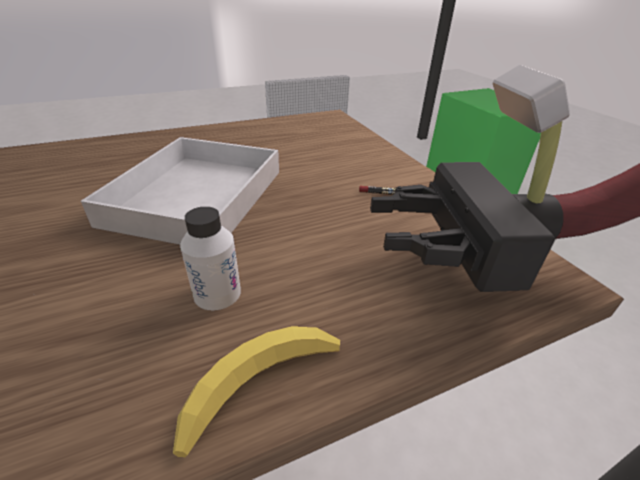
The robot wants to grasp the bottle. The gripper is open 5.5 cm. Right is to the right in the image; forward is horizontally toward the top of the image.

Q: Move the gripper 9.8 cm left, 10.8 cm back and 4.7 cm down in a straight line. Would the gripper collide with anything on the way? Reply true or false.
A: true
